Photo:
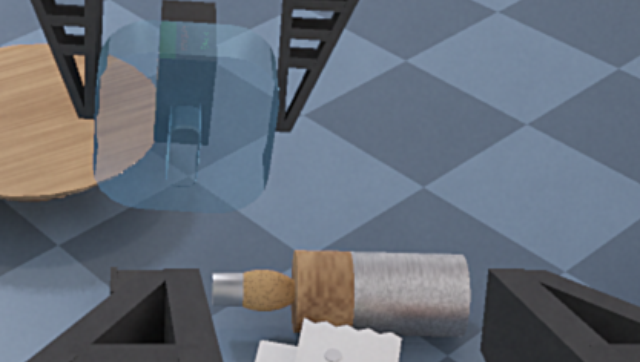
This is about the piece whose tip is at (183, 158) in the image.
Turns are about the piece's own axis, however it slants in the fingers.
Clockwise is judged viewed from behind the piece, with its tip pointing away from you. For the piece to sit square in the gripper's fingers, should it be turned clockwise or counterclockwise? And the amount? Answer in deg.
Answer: clockwise, 3°
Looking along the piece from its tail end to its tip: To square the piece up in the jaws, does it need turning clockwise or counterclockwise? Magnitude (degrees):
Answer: clockwise, 3°
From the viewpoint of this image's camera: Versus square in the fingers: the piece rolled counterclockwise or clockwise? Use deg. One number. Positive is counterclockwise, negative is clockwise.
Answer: -3
